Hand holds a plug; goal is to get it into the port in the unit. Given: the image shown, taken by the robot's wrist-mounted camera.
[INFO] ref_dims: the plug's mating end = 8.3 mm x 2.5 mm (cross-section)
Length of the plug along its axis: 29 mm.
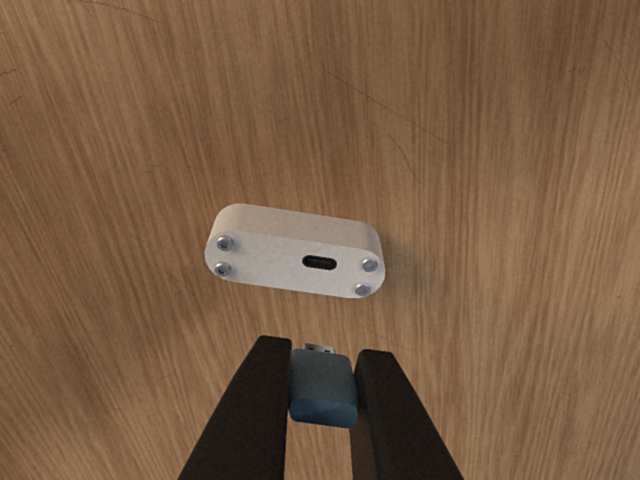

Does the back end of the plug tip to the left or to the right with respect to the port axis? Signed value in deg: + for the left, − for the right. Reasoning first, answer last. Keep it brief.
Tip at x=317, y=349
20 mm back along its center line: x=321, y=389
If it were straight, that would be at x=317, y=421
The difference has a component of 4.1 px to the right
At about 5.15 px/mm, that's 4.1 / 5.15 = 0.8 mm
Its back end leans asin(0.8 / 20) = 2° that way, so its tip points to the left
Final answer: -2
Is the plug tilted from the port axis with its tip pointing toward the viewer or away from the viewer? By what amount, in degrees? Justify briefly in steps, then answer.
Tip at x=317, y=349
20 mm back along its center line: x=321, y=389
If it were straight, that would be at x=317, y=421
The difference has a component of 25.8 px toward the viewer
At about 3.51 px/mm, that's 25.8 / 3.51 = 7.4 mm
Its back end leans asin(7.4 / 20) = 22° that way, so its tip points away from the viewer
Final answer: 22° away
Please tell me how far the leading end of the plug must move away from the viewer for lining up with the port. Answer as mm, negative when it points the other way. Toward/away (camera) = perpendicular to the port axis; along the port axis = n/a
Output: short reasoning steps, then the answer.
Tip at x=317, y=349, port at x=319, y=262
Gap along the axis ≈ 33.5 mm
Pushed straight in, it lands at x=318, y=266
Its miss has a component of 4.0 px away from the viewer
Scale that way ≈ 2.91 px/mm
Offset = 4.0 / 2.91 = 1.4 mm
Final answer: -1.4
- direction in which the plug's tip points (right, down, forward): [-0.04, -0.18, 0.98]
